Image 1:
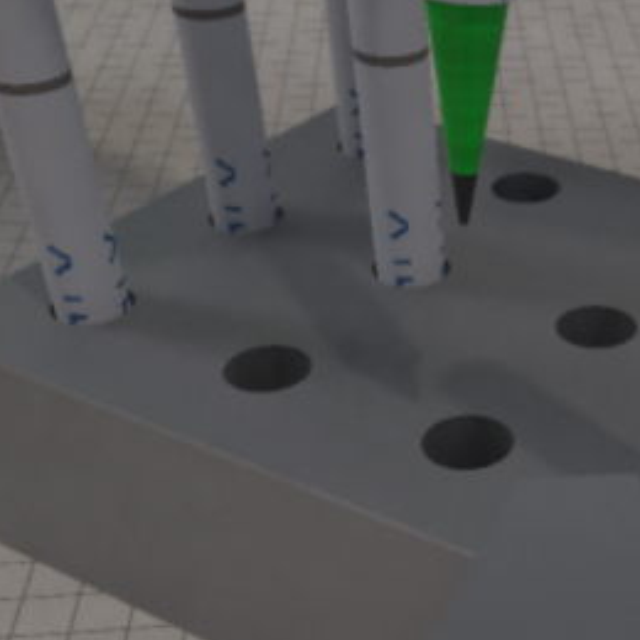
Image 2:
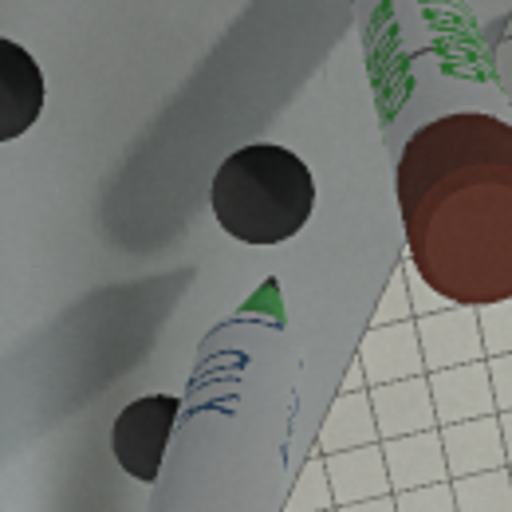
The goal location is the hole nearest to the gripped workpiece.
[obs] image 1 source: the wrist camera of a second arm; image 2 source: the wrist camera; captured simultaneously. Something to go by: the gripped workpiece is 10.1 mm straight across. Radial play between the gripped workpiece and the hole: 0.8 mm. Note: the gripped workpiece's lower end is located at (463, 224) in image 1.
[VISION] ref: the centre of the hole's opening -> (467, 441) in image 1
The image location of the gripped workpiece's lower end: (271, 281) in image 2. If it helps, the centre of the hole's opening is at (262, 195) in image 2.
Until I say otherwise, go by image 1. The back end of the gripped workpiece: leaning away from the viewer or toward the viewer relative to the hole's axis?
Away
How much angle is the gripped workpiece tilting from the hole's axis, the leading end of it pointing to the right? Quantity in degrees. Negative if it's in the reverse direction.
-4.1
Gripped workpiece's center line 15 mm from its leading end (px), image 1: (465, 84)
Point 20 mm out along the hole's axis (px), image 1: (458, 301)
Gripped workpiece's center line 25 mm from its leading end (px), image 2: (249, 368)
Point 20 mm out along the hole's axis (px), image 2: (268, 258)
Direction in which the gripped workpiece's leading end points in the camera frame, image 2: [0.11, -0.51, 0.85]
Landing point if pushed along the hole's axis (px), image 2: (263, 184)
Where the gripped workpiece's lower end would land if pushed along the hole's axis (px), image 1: (476, 442)
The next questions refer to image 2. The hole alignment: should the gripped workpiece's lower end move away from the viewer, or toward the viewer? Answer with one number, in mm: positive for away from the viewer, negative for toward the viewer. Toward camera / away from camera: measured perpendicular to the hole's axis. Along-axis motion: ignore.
1.1
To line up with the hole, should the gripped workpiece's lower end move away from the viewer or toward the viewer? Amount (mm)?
1.1 mm away
